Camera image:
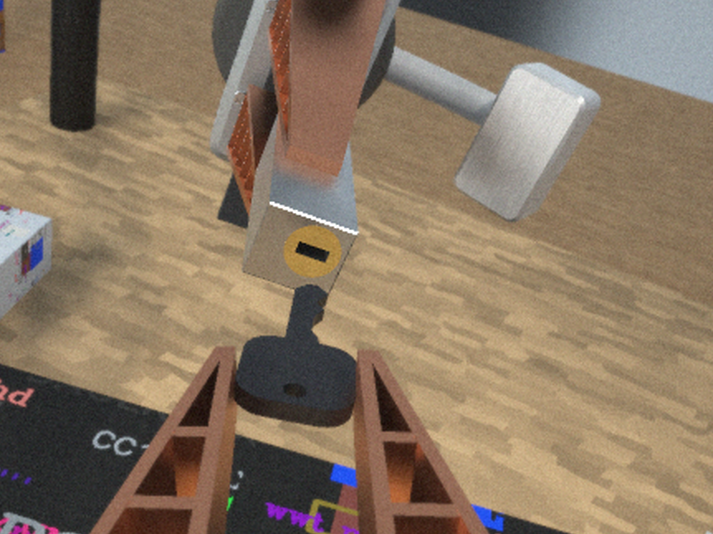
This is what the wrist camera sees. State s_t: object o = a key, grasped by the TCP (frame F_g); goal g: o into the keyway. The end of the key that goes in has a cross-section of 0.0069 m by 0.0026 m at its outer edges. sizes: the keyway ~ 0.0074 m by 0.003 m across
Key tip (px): (312, 290)
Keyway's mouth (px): (312, 252)
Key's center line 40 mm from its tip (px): (293, 397)
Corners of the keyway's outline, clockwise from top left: (299, 241), (330, 251), (325, 262), (294, 252)
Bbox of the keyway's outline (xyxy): [294, 241, 330, 262]
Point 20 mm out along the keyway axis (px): (312, 298)
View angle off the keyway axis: 28 degrees
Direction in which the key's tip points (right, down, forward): [0.11, -0.52, 0.85]
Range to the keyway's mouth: 18.9 cm
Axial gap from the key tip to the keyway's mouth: 16.8 mm
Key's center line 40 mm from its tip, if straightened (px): (311, 411)
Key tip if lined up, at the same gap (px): (312, 290)
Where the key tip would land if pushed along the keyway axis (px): (312, 252)
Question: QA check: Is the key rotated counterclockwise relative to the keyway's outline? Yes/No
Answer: Yes
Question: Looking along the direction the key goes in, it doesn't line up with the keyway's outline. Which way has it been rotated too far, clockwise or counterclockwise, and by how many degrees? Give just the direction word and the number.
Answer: counterclockwise 12
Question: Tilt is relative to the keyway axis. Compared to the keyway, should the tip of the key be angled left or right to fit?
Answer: Left.
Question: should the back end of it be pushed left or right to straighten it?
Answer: right
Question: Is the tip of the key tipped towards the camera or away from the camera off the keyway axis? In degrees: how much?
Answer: Away, 4 degrees
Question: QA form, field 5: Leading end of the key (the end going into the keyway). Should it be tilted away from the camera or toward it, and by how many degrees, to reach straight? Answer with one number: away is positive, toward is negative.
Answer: -4°
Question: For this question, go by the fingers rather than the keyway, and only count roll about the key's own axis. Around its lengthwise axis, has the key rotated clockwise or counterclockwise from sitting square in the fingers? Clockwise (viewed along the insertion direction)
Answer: Clockwise
